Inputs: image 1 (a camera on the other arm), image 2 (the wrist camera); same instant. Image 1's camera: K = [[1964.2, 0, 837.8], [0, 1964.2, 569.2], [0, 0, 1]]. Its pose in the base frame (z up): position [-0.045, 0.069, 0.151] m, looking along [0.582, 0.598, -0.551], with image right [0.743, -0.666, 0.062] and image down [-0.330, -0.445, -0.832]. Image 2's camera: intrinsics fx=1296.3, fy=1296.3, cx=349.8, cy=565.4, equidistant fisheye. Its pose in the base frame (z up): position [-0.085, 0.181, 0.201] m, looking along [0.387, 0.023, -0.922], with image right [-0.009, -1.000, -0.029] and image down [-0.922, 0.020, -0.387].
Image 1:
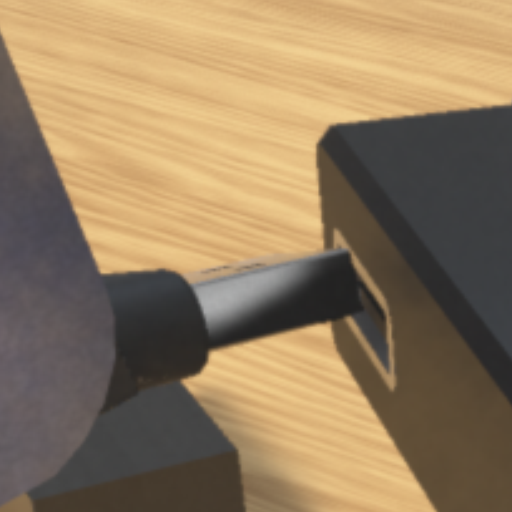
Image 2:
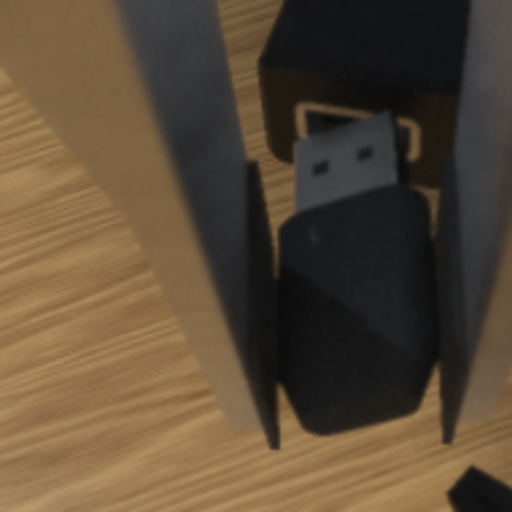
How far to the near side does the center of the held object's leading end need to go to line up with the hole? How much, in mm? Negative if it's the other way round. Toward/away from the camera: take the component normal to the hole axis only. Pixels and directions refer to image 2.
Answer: -2.3
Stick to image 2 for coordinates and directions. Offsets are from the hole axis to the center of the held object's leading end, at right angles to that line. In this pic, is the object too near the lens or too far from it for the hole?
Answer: Too near
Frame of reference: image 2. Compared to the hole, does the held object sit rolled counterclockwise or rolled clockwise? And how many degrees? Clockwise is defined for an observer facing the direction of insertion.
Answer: 23 degrees counterclockwise
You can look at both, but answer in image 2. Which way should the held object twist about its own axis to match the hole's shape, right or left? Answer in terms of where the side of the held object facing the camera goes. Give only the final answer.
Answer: right
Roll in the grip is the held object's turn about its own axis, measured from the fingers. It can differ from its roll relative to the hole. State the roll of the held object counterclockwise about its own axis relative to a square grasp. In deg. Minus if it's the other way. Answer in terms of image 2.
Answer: +23
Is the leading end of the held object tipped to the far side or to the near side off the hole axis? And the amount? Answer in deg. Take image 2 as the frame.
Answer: 6 degrees to the far side
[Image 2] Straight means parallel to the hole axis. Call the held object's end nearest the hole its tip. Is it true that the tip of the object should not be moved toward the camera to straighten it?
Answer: No
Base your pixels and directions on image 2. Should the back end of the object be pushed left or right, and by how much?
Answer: Left, 15°
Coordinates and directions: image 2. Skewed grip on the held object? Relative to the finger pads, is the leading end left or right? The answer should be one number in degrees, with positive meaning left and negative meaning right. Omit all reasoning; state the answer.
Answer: 0
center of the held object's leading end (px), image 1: (317, 282)
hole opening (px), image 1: (363, 307)
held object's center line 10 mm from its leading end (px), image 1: (183, 315)
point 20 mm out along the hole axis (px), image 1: (66, 353)
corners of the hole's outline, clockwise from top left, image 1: (337, 240), (386, 313), (391, 378), (342, 303)
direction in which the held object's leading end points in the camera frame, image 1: [0.73, -0.31, 0.61]
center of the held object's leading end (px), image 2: (349, 136)
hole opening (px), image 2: (357, 131)
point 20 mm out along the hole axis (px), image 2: (312, 266)
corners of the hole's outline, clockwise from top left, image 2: (304, 108), (410, 126), (410, 154), (306, 136)
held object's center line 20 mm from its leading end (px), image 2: (354, 274)
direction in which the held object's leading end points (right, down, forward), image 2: [-0.03, -0.91, 0.42]
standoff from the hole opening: 3.1 mm
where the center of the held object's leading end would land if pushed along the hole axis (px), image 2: (356, 117)
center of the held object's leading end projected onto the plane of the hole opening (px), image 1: (361, 276)
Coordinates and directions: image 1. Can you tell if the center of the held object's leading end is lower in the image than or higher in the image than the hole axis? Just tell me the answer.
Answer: higher
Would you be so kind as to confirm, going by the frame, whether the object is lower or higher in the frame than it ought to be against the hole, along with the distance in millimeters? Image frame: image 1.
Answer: Higher, 2.2 mm
